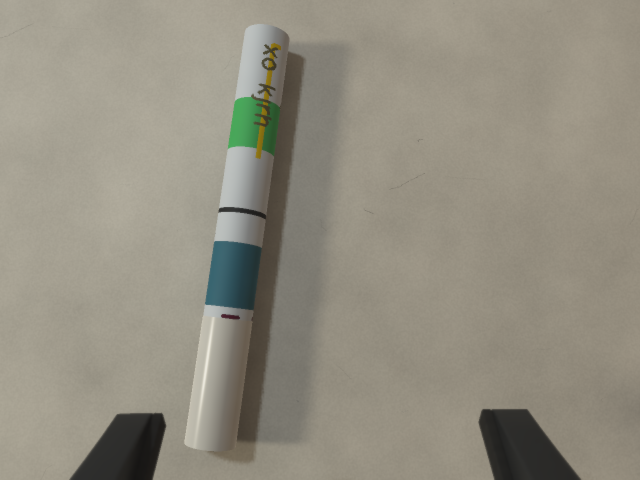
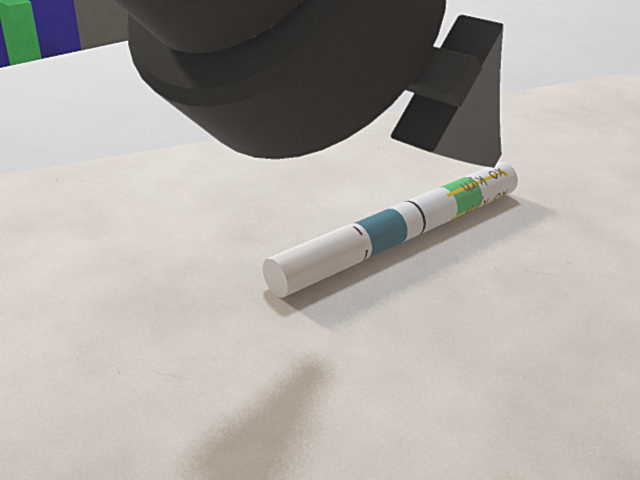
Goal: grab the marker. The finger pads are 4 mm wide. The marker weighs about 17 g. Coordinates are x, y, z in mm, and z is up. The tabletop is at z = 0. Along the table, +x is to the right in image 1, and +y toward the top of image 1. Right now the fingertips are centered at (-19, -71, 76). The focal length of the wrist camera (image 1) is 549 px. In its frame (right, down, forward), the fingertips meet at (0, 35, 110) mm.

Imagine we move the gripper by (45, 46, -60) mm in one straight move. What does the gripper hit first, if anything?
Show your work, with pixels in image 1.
Path of the gripper's tip: (322, 416) to (460, 236)
Height above the table: 76 mm to 16 mm
Nothing is in the way.
Answer: Nothing

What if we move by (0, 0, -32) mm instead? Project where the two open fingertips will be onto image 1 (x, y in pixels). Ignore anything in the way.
(200, 397) and (443, 394)
